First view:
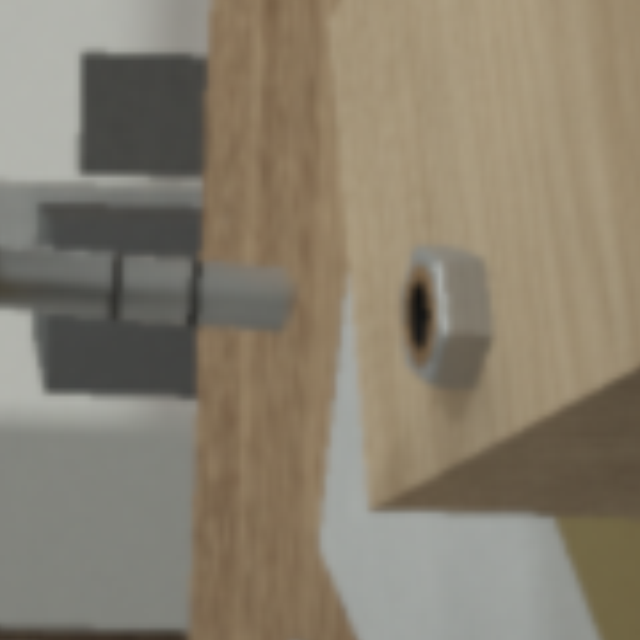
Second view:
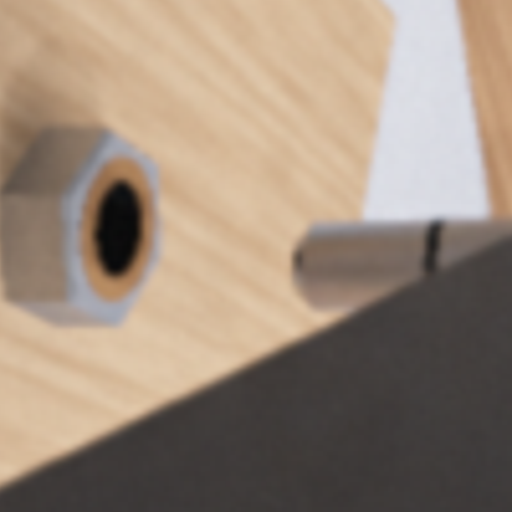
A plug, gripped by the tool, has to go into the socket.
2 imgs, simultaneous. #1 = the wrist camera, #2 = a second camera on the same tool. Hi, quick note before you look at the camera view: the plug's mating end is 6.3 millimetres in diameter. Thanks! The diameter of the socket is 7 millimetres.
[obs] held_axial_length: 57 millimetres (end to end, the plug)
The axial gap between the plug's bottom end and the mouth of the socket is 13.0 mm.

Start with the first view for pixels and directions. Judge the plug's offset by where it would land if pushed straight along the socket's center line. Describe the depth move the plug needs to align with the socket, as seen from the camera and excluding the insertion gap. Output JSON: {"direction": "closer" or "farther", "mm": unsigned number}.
{"direction": "farther", "mm": 2.1}
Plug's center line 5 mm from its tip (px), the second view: (375, 265)
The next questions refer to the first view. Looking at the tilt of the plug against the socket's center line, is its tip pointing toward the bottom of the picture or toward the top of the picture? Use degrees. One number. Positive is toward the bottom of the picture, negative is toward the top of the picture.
+3
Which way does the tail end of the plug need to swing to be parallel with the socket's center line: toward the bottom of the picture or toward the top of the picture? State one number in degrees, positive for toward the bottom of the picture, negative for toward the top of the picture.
+3
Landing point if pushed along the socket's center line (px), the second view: (113, 261)
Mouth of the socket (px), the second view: (118, 228)
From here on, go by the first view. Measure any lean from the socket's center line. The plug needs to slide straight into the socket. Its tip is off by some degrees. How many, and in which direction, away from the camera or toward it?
6 degrees, toward the camera.
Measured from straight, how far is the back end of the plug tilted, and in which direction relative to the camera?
6°, away from the camera
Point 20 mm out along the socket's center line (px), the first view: (216, 308)
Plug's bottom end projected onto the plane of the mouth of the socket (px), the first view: (426, 305)
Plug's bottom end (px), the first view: (292, 301)
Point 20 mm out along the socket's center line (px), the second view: (404, 237)
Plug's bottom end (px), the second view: (301, 267)
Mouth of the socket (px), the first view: (419, 315)
